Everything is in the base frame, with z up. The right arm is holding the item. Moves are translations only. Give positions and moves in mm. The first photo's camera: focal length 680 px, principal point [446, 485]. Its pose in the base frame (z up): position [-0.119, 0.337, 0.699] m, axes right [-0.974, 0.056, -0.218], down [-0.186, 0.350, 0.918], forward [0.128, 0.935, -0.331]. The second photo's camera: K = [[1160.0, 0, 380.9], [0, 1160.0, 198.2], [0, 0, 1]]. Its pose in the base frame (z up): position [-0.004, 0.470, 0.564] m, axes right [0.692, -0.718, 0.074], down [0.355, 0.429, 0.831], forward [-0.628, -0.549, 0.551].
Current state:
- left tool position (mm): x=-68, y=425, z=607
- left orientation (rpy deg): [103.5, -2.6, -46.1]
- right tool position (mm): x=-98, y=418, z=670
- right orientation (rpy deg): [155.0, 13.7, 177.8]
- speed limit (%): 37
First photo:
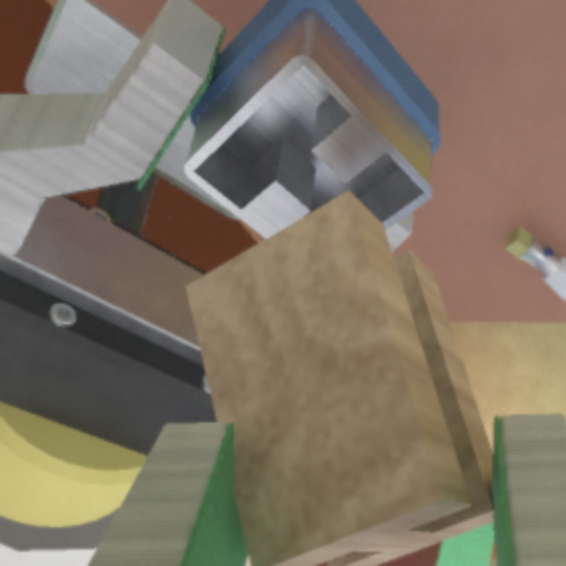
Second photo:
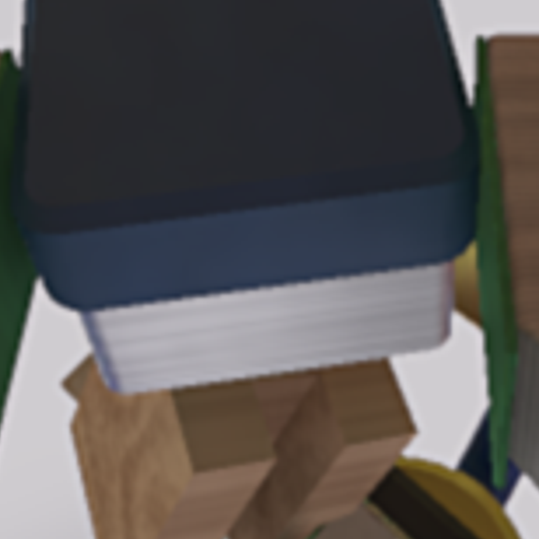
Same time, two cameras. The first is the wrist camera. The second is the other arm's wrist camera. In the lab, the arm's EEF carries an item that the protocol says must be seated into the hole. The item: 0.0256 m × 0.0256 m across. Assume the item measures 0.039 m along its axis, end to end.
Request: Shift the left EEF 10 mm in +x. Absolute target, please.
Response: x=-58, y=425, z=607

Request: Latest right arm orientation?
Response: [155.0, 13.7, 177.8]

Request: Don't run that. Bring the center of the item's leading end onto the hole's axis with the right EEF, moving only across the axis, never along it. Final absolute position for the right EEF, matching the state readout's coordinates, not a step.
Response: x=-95, y=419, z=671
